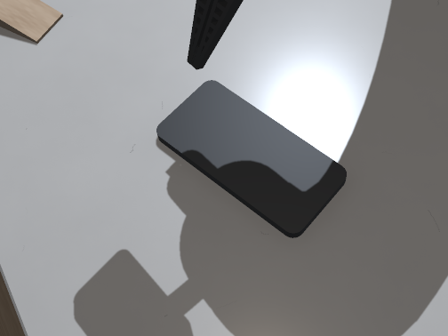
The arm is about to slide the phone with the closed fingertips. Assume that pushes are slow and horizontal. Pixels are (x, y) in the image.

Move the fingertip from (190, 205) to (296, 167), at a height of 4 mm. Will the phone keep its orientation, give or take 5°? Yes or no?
No
